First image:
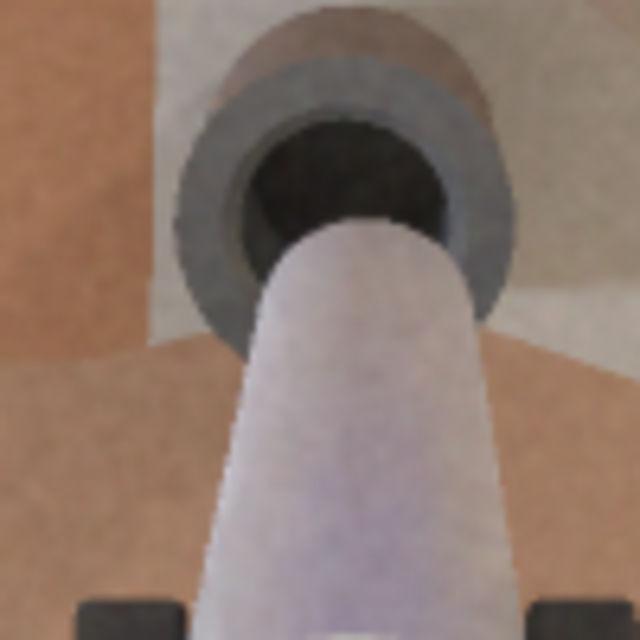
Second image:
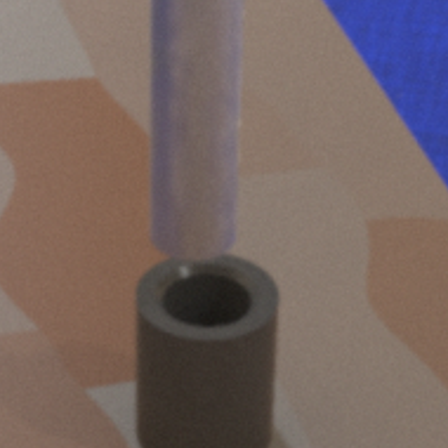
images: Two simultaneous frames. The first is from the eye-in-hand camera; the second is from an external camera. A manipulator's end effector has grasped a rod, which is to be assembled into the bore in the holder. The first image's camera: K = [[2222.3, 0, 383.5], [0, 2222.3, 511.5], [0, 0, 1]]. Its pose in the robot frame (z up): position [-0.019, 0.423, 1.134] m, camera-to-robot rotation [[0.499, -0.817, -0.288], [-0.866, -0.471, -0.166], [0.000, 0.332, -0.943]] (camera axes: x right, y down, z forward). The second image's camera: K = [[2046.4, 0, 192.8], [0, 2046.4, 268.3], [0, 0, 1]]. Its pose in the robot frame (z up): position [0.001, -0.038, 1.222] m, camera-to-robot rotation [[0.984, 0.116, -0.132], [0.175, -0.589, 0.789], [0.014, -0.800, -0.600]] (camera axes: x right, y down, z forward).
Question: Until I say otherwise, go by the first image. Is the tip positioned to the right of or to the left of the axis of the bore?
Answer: right

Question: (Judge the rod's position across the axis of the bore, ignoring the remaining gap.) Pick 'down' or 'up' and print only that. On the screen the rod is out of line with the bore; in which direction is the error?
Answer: down

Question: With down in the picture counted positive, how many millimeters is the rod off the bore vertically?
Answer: 5.4 mm
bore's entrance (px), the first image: (344, 228)
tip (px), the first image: (366, 325)
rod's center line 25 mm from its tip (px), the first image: (364, 392)
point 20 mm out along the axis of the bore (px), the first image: (341, 268)
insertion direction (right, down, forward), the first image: [0.00, -0.33, 0.94]
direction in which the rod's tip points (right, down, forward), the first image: [0.00, -0.33, 0.94]
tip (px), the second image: (193, 234)
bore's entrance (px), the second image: (207, 294)
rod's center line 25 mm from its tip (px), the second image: (194, 156)
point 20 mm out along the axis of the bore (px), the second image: (208, 235)
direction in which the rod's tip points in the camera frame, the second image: [-0.01, 0.80, 0.60]
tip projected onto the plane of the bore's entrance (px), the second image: (191, 304)
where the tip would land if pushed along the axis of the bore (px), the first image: (368, 275)
